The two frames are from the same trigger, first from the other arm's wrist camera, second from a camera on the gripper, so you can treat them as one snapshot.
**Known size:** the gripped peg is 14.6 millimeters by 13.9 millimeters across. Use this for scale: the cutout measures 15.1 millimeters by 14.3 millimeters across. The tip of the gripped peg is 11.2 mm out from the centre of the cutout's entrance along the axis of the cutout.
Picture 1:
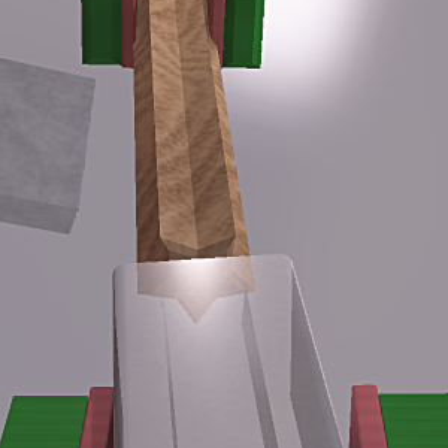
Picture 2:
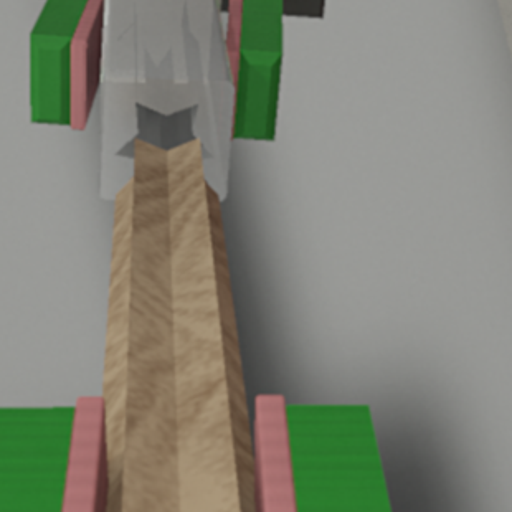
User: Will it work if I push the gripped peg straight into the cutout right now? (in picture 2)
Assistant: Not yet. Swing the gripped peg's rear end 6° farther from the camera, pivoting on its leading end. Twist it 2° clockwise, as seen from its rear end. Then push it straight in.
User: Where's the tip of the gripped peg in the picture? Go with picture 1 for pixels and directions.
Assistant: [197, 281]
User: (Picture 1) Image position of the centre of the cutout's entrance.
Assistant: [204, 336]
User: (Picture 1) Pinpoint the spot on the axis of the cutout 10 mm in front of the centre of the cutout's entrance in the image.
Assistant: [198, 287]
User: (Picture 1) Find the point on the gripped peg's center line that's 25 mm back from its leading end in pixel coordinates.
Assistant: [187, 169]
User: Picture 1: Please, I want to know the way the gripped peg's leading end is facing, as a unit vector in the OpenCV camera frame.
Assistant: [0.09, 0.55, -0.83]
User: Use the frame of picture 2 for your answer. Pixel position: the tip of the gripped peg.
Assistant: [167, 176]
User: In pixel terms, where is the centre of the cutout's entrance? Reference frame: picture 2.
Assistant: [165, 141]
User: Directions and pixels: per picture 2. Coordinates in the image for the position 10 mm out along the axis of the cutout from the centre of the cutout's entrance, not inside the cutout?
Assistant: [166, 172]
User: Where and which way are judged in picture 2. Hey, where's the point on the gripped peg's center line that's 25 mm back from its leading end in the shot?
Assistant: [169, 254]
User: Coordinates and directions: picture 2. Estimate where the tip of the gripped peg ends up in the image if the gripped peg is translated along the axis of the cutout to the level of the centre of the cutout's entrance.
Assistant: [165, 141]
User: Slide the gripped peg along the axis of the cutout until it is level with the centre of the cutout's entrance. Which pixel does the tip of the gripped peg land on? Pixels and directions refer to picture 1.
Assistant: [204, 335]
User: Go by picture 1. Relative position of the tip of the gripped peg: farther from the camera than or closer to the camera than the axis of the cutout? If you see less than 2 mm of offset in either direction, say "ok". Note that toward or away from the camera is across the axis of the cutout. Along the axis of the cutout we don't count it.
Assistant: ok
